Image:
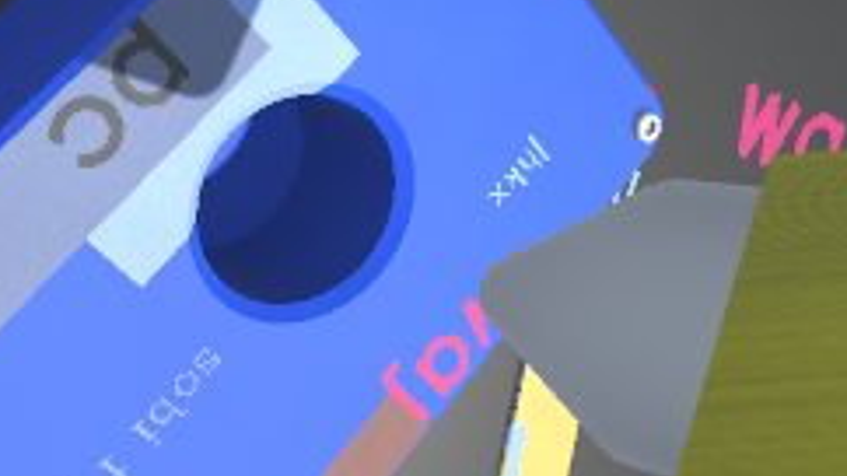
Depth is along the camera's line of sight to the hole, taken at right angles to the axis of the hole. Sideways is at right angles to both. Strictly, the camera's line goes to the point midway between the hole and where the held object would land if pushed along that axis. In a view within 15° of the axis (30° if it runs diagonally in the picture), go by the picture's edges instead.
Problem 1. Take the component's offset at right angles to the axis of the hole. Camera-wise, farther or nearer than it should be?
Nearer

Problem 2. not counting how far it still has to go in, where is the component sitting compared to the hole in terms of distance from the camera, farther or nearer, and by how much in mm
nearer, 1.4 mm

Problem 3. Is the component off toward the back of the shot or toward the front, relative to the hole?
Toward the front

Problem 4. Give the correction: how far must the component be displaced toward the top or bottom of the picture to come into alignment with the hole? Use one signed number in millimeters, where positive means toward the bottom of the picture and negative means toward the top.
+1.5 mm

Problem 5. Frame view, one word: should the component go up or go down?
down

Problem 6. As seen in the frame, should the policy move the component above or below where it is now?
Below

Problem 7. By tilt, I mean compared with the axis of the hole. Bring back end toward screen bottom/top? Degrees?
Toward screen bottom, 10.6°

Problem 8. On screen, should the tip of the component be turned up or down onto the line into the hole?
up

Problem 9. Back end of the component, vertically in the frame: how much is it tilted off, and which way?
10.6°, up
